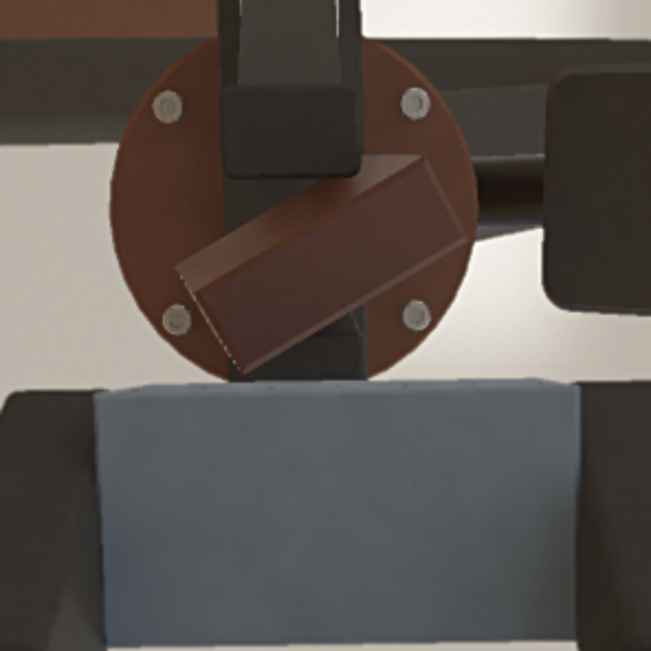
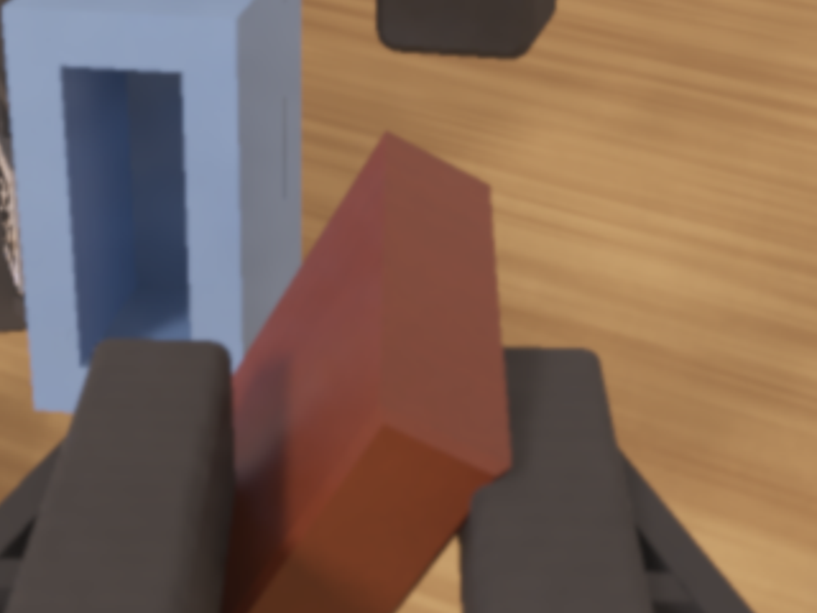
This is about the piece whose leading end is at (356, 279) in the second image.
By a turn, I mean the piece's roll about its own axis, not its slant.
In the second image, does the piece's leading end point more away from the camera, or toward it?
Away
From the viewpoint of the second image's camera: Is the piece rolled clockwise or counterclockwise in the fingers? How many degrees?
Clockwise, 29°
